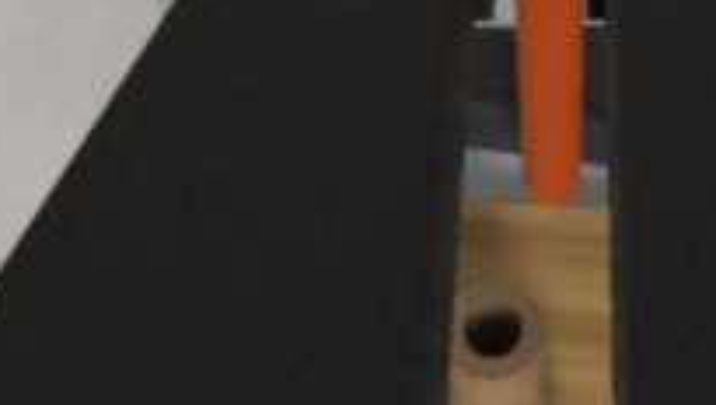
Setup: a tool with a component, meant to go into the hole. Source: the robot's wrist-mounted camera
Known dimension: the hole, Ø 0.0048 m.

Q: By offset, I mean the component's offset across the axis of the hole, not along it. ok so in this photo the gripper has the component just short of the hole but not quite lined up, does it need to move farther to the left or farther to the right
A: farther to the left
